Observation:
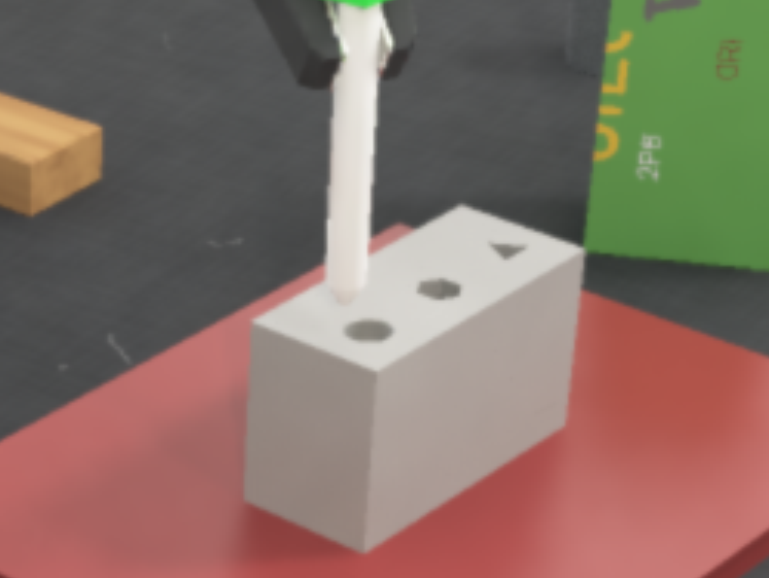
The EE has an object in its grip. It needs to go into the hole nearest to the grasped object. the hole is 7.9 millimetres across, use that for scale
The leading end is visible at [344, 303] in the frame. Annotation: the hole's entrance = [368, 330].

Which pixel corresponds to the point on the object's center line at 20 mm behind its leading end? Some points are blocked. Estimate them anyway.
[350, 188]

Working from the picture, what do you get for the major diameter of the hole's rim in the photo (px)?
49

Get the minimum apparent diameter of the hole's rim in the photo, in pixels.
23

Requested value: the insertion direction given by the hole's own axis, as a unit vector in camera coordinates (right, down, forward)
[0.04, 0.81, 0.59]

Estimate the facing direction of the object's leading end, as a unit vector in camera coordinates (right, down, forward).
[0.05, 0.83, 0.56]

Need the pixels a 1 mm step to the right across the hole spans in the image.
6.1

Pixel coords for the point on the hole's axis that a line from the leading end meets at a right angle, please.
[370, 289]

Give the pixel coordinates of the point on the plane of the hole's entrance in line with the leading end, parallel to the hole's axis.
[342, 344]

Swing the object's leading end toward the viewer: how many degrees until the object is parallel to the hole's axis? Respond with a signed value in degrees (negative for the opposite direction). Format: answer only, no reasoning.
-2

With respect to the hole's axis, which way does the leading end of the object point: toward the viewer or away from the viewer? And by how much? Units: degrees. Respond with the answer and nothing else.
2 degrees toward

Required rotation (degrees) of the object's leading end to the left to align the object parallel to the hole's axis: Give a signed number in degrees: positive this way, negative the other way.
1

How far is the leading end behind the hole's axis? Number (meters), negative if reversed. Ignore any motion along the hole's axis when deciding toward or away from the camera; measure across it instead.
-0.005

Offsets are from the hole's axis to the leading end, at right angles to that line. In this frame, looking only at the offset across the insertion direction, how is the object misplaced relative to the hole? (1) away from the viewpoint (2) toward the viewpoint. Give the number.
2

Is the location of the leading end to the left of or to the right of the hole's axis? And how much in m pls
0.004 m left
